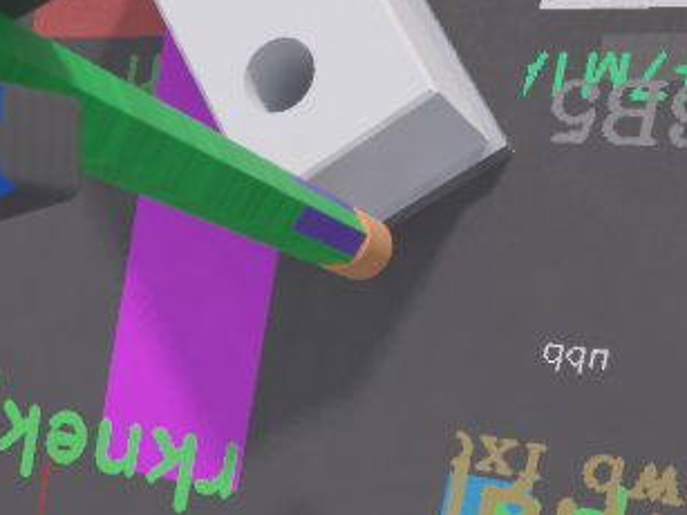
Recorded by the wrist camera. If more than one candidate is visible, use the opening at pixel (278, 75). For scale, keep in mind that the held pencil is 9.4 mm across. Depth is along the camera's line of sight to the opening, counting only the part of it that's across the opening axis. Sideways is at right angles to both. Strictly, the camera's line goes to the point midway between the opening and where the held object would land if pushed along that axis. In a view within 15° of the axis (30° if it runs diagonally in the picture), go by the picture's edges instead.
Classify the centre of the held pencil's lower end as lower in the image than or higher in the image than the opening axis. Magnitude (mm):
lower, 15.4 mm

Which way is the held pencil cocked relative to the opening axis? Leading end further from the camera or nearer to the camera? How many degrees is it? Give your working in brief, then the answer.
Leading end at (363, 249)
50 mm back along its center line: (230, 187)
If it were straight, that would be at (230, 187)
The difference has a component of 0.0 px further from the camera
At about 7.63 px/mm, that's 0.0 / 7.63 = 0.0 mm
Its tail end leans asin(0.0 / 50) = 0° that way
=> 0°

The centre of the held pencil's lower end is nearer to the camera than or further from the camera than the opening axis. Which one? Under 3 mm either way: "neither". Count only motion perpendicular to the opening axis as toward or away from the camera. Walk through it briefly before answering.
Leading end at (363, 249), opening at (278, 75)
Gap along the axis ≈ 1.3 mm
Pushed straight in, it lands at (365, 250)
Its miss has a component of 168.1 px nearer to the camera
Scale that way ≈ 5.91 px/mm
Offset = 168.1 / 5.91 = 28.4 mm
=> nearer

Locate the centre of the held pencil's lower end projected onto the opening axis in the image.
(275, 73)
